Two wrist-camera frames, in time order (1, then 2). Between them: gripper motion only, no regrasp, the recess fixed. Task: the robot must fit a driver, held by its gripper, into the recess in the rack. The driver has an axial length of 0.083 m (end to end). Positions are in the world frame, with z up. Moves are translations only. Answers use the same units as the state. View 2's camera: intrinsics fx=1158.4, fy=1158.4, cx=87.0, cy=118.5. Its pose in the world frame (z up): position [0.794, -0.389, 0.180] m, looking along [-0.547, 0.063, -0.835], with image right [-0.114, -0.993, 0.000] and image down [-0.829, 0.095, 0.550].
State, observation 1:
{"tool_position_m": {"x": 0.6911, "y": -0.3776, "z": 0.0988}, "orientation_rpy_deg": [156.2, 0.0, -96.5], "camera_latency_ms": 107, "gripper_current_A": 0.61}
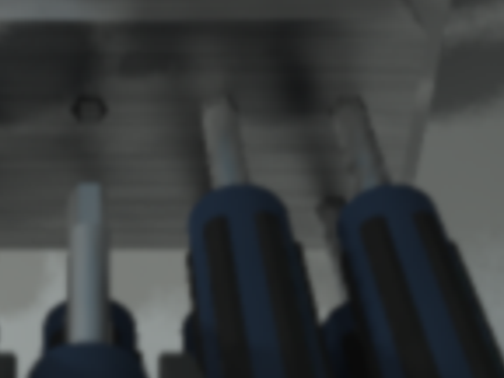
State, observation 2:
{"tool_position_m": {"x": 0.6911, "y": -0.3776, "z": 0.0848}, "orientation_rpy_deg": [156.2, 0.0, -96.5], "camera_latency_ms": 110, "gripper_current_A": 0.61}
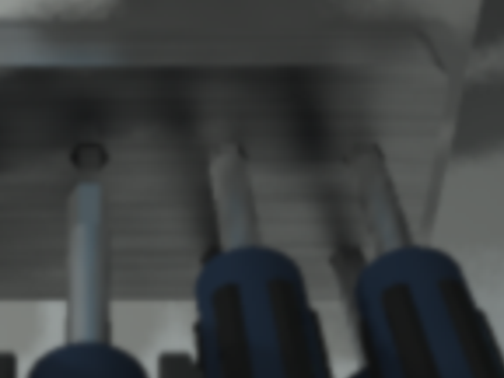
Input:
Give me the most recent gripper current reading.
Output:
0.61 A

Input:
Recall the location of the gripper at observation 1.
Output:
{"x": 0.6911, "y": -0.3776, "z": 0.0988}
